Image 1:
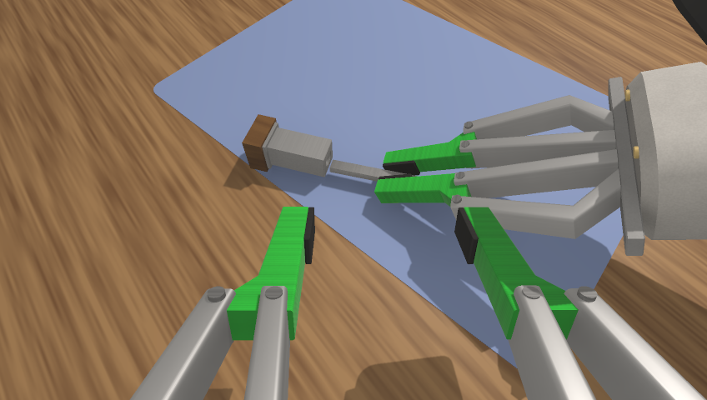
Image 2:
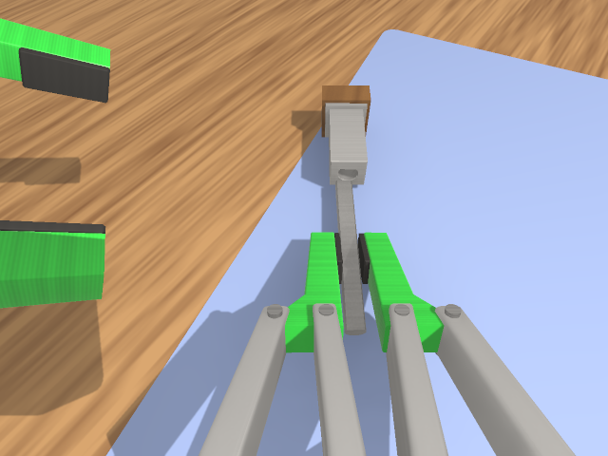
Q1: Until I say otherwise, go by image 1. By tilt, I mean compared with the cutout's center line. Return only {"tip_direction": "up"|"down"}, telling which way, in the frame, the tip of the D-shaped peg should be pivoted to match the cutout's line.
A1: {"tip_direction": "up"}
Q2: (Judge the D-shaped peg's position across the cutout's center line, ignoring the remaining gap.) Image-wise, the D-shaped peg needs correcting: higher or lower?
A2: Higher
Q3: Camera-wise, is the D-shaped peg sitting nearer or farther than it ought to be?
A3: farther
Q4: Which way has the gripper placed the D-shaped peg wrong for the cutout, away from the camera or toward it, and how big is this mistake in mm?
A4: Away from the camera, 2.0 mm.
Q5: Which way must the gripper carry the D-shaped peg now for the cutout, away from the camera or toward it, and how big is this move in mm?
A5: Toward the camera, 2.0 mm.
